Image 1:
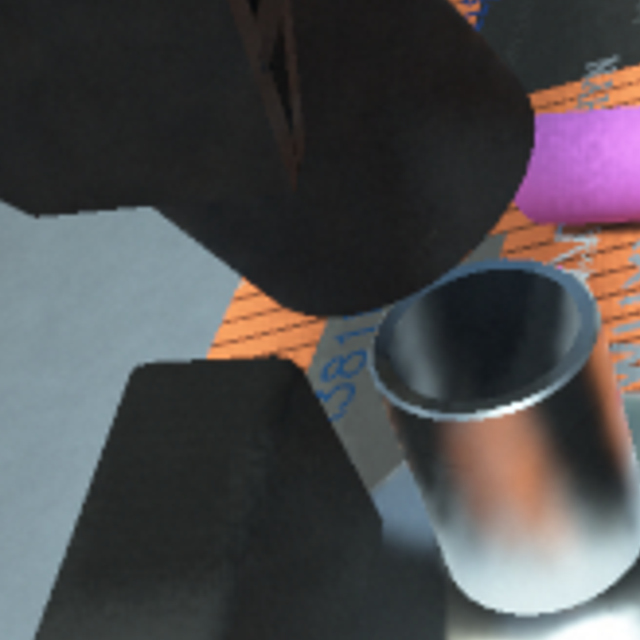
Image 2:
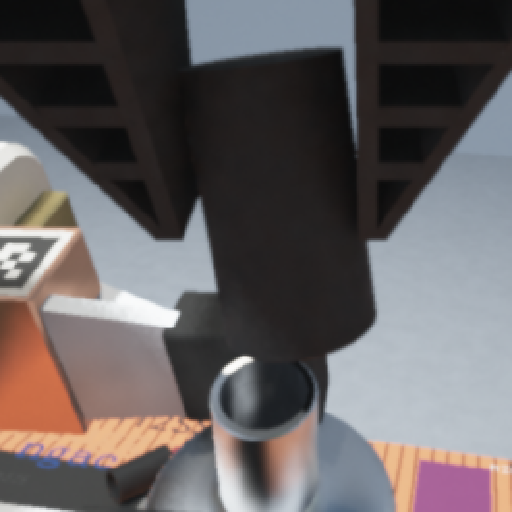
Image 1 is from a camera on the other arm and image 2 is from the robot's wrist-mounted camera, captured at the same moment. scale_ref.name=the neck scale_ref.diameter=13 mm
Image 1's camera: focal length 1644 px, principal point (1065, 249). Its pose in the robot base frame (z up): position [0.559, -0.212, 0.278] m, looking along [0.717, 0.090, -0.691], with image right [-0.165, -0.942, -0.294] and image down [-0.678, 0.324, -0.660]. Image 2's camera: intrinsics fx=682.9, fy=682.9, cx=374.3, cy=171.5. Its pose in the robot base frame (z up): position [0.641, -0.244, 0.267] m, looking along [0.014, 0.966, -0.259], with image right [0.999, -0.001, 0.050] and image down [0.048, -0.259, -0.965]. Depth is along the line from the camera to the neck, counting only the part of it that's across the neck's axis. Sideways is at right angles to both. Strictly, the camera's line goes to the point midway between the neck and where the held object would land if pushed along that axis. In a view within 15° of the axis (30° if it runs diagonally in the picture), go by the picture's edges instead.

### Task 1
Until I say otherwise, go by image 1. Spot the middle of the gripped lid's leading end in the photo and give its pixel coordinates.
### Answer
(393, 182)
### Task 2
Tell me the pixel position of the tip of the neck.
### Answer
(485, 332)
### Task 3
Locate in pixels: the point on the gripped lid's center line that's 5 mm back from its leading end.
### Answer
(338, 129)
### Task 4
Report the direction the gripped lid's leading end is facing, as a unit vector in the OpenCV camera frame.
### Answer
[0.27, 0.53, 0.80]
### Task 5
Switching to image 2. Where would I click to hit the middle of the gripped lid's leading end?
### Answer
(302, 324)
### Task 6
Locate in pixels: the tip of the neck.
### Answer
(263, 392)
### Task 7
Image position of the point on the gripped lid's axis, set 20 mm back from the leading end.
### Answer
(277, 163)
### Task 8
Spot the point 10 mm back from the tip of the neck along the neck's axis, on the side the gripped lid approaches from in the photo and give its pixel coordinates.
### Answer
(260, 334)
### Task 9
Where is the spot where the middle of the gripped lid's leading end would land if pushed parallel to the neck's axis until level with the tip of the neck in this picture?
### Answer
(303, 370)
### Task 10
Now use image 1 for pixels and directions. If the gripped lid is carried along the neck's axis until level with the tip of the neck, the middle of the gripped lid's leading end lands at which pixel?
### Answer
(429, 286)
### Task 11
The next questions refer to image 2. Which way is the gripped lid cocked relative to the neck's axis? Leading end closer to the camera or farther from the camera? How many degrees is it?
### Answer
20° closer
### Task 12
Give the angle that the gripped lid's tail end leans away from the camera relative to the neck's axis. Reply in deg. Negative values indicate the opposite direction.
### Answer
20
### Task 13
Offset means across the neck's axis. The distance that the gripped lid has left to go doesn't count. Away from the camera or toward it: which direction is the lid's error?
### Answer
Away from the camera.
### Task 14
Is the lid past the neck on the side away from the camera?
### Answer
Yes
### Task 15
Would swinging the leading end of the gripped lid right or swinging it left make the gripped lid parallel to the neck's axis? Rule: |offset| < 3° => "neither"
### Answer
Left
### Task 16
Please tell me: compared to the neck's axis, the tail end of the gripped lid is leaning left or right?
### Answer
Left
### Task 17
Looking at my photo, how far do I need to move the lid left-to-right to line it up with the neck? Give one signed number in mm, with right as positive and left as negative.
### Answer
-5 mm
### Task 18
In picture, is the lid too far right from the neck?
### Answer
Yes
